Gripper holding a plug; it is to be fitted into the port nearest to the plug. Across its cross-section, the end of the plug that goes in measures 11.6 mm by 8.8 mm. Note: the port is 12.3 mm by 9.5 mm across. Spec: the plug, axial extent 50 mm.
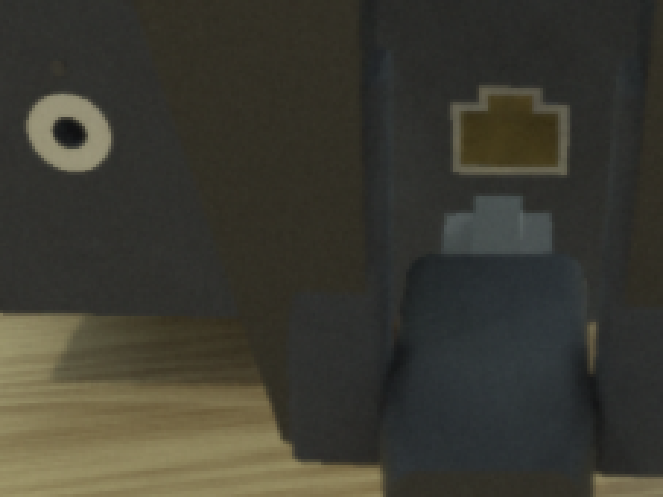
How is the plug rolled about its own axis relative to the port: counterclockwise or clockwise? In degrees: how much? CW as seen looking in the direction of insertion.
1.3° counterclockwise

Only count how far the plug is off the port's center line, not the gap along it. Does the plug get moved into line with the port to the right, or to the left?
right

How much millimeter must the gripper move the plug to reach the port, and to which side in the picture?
1 mm to the right

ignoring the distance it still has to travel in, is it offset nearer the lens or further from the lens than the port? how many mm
further from the lens, 3 mm

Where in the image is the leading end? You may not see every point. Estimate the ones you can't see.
(498, 239)

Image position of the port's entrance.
(509, 139)

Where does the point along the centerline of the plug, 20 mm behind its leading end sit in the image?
(494, 330)

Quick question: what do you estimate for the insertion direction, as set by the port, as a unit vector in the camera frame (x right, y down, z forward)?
[0.02, -0.51, 0.86]

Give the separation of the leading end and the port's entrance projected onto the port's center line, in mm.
22

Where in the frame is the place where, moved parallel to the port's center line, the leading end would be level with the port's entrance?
(502, 159)

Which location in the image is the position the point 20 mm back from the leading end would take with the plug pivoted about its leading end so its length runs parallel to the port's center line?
(494, 330)
